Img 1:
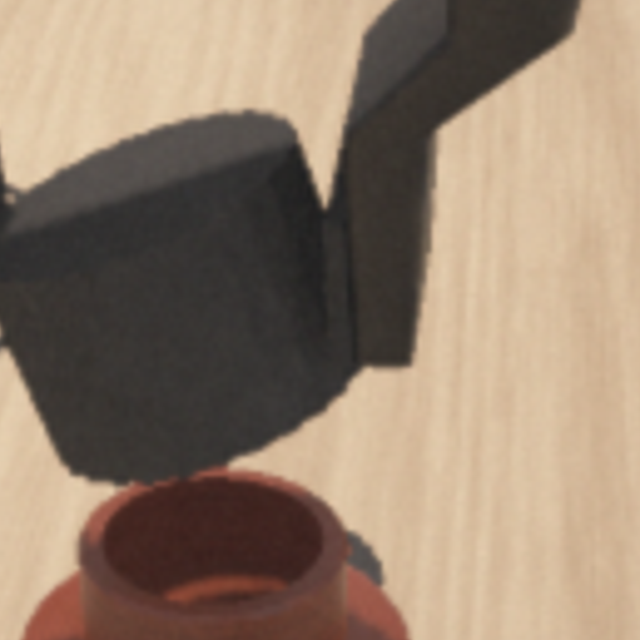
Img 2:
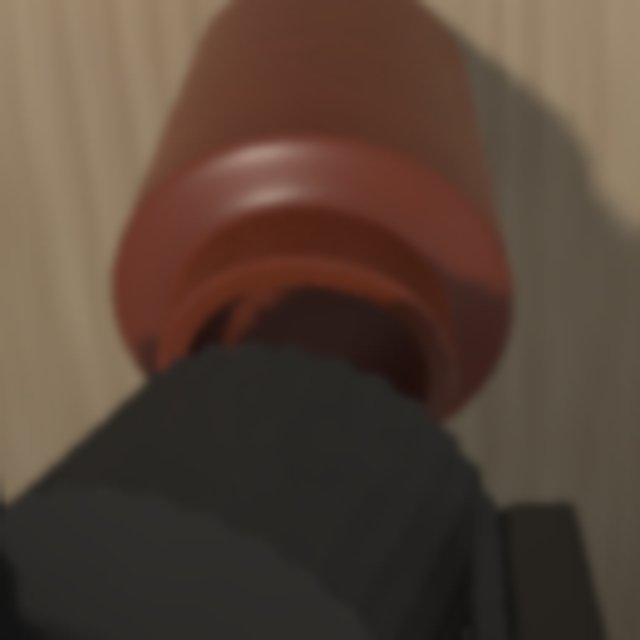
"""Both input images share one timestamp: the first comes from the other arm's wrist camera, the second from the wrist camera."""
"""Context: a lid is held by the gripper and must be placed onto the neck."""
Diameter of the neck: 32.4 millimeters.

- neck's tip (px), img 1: [212, 537]
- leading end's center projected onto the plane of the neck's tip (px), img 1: [214, 542]
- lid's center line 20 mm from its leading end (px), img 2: [211, 624]
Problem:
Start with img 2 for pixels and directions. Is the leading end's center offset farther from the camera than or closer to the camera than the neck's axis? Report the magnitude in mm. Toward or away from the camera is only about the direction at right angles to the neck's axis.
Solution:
farther, 0.9 mm
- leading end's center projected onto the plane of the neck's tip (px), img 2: [310, 387]
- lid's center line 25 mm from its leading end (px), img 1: [131, 197]
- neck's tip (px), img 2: [306, 381]
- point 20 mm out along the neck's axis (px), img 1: [209, 393]
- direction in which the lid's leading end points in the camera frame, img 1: [0.38, 0.81, 0.45]
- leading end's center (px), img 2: [303, 501]
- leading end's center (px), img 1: [211, 392]
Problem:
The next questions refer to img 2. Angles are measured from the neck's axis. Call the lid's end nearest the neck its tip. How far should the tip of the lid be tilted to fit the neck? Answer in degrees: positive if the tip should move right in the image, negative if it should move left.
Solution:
-20°
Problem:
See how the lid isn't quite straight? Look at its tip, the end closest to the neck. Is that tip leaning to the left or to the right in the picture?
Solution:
Right
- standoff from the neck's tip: 20.7 mm
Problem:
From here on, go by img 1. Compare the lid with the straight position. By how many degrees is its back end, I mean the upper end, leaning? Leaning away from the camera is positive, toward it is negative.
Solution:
+5°
